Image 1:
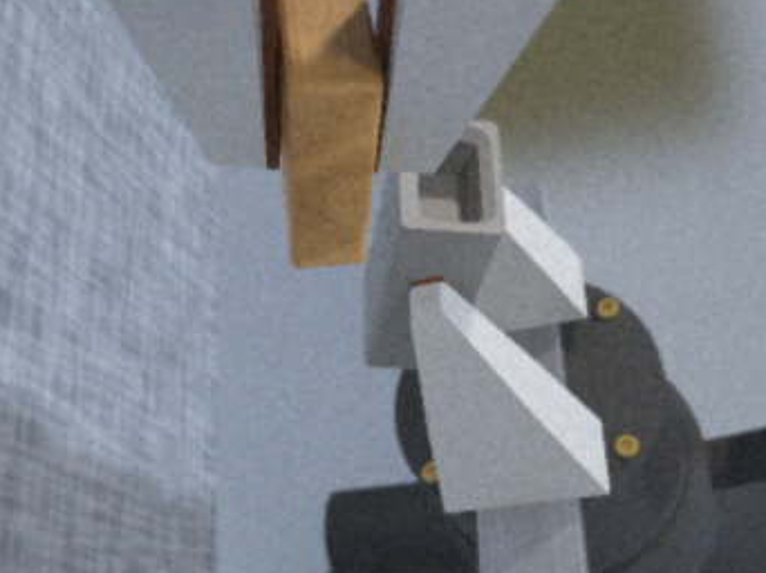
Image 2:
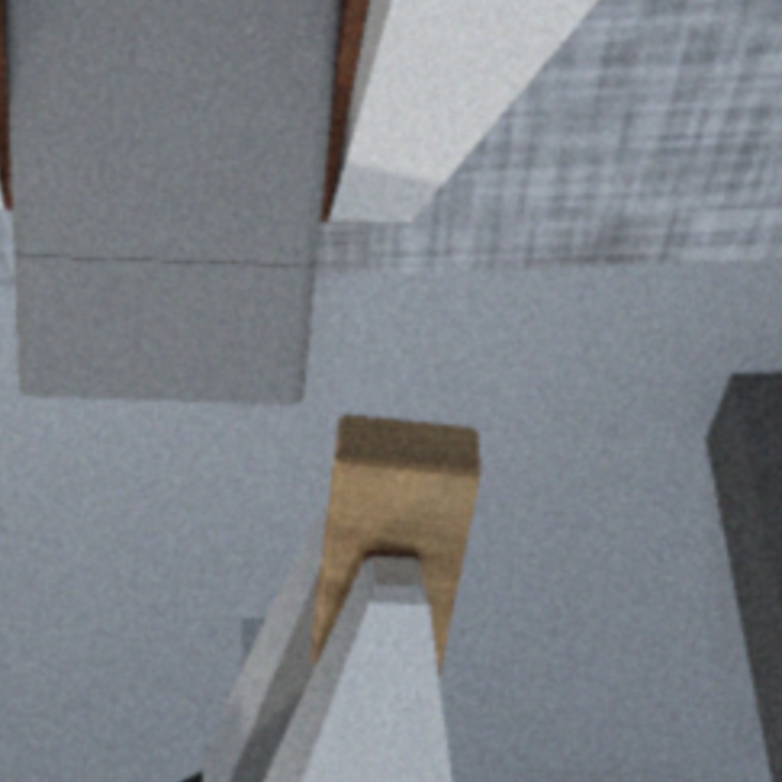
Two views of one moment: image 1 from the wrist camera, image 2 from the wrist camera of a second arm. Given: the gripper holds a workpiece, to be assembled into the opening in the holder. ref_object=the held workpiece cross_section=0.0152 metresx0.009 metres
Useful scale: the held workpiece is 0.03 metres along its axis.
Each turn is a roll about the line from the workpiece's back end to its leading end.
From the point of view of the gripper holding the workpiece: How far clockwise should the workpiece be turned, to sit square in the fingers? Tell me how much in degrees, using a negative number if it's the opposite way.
7.5
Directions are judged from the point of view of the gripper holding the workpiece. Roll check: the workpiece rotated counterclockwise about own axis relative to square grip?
Yes
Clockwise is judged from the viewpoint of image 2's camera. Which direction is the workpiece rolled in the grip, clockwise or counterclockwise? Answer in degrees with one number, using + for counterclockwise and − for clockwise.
-7.5
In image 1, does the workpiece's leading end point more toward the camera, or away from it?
Away
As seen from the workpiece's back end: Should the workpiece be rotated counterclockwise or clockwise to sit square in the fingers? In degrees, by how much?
Clockwise, 7.5 degrees
